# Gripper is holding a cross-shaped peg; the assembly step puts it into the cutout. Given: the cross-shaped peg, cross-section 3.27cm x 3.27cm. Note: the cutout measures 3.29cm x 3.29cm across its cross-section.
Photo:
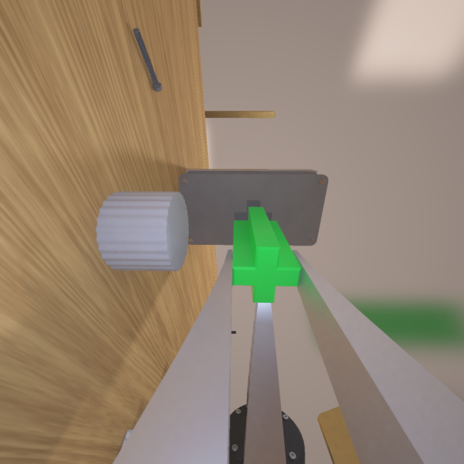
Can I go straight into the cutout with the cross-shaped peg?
Yes. It's lined up and straight, so push it straight in.

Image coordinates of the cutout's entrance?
(252, 218)

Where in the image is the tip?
(254, 226)

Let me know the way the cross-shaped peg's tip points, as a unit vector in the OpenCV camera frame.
[0.02, -0.40, 0.92]

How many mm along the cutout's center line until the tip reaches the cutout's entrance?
Hard to tell at this size: probably 6 to 25 mm. A closer look would help.

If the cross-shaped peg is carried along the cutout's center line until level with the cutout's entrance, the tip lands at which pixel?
(252, 218)

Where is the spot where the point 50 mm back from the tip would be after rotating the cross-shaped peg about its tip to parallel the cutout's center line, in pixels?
(262, 259)
